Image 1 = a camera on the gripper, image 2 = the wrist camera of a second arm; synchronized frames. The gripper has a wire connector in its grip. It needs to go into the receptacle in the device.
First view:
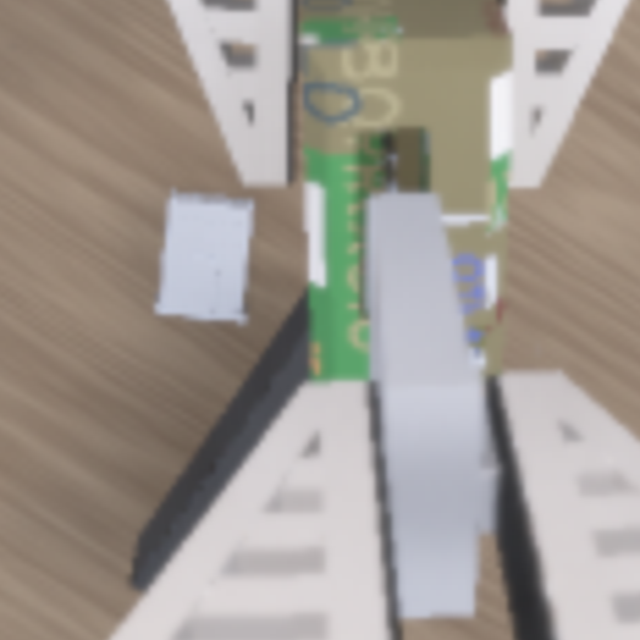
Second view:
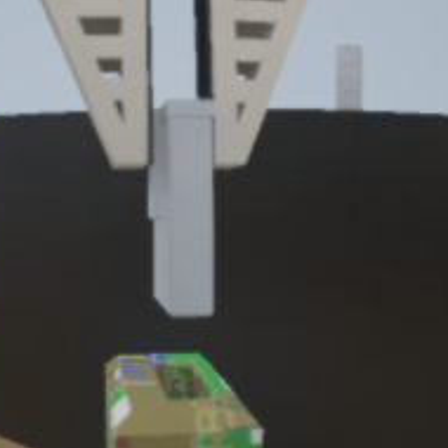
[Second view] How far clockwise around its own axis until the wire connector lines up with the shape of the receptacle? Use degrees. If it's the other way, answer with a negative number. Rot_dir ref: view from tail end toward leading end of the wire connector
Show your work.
Across its leading end, its midline runs from (161, 306) to (200, 305)
Matched to the receptacle, that would run from (161, 306) to (200, 305)
So it's rolled about 0°
Final answer: 0
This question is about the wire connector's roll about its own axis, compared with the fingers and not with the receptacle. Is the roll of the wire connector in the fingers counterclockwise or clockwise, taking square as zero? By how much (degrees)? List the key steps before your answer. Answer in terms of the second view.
Across its leading end, its midline runs from (161, 306) to (200, 305)
Square in the fingers, that would run from (161, 306) to (200, 305)
So it's rolled about 0°
Final answer: 0°
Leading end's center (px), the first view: (402, 291)
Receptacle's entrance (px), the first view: (393, 227)
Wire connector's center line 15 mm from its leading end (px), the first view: (417, 401)
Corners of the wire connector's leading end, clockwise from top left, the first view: (366, 193), (438, 190), (436, 382), (369, 385)
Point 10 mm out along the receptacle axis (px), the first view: (402, 287)
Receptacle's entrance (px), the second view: (181, 380)
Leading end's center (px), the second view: (181, 306)
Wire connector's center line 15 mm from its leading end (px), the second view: (180, 197)
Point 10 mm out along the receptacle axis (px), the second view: (181, 310)
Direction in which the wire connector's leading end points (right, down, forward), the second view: [0.01, 1.00, 0.07]
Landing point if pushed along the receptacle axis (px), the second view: (181, 380)
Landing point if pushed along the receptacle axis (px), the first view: (393, 227)
